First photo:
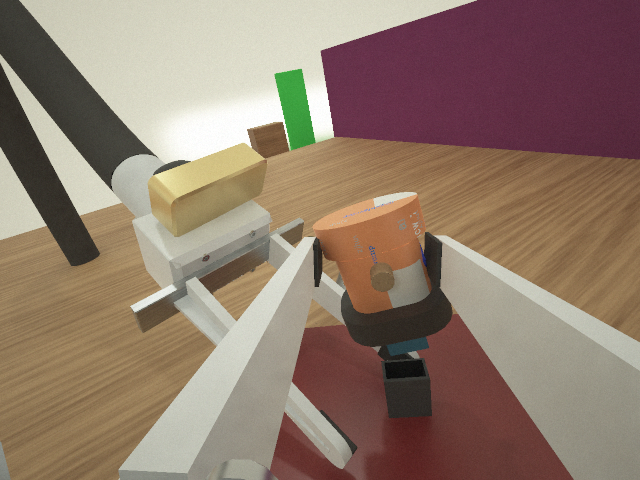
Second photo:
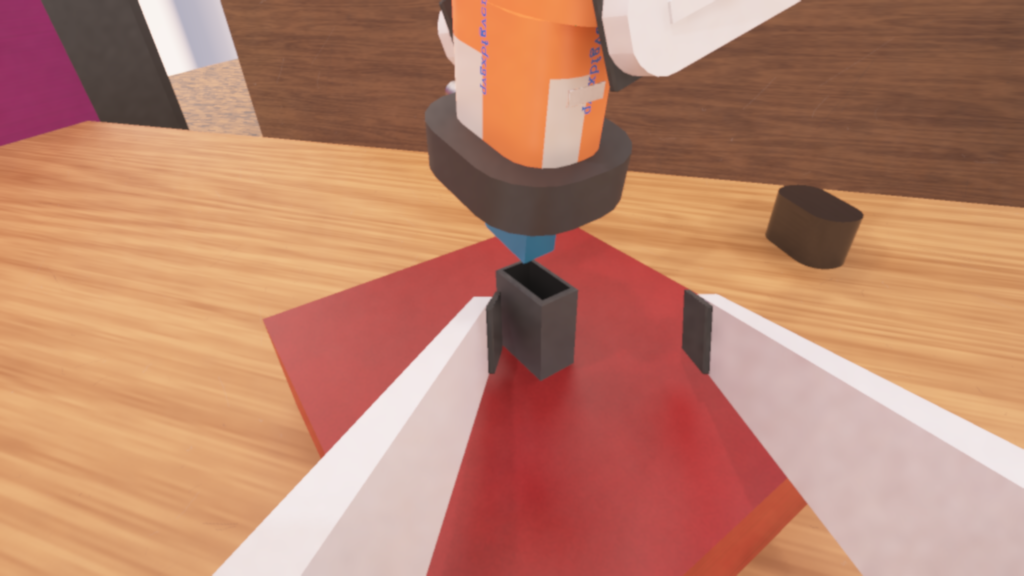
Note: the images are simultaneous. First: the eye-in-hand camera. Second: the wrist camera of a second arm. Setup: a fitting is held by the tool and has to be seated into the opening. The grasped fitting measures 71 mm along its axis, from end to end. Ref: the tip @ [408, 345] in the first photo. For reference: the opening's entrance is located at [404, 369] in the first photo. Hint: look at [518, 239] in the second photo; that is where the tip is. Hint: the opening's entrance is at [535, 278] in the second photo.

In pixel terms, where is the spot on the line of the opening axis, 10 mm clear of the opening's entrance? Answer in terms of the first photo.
[403, 354]

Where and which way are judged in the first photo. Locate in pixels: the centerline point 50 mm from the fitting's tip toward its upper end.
[378, 256]

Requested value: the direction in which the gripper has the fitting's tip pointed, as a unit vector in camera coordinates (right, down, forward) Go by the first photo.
[0.35, 0.87, 0.35]

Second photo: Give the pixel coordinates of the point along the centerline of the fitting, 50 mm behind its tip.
[531, 32]

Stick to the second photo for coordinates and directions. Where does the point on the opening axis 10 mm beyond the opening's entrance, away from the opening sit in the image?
[535, 246]

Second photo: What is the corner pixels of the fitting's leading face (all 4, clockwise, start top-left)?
[486, 227], [513, 217], [552, 251], [524, 263]

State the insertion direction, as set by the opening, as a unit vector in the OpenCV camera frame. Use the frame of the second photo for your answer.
[0.02, 0.82, 0.57]

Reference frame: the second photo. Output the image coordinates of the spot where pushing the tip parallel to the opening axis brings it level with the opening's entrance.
[519, 277]

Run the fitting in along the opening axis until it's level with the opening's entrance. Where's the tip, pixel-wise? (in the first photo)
[409, 363]

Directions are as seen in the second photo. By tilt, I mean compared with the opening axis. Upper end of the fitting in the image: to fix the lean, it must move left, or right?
left

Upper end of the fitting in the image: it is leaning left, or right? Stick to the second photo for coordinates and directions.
right

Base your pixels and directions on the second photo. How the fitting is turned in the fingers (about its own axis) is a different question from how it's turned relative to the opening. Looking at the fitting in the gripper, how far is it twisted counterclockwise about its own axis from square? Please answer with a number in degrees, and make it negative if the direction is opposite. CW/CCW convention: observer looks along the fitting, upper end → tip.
-1

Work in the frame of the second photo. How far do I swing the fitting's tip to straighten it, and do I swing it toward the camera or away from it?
10°, toward the camera

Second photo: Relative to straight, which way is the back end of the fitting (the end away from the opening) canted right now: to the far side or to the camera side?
Camera side

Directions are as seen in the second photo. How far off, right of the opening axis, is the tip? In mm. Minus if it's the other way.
-4

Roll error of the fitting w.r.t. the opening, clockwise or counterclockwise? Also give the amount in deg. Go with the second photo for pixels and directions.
0 degrees

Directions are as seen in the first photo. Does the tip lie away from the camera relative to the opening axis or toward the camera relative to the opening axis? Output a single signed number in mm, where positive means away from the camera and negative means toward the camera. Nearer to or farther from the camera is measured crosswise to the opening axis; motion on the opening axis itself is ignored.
3

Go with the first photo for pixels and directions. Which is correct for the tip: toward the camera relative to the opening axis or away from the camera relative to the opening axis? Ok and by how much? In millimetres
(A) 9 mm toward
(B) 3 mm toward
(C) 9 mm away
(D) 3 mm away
D
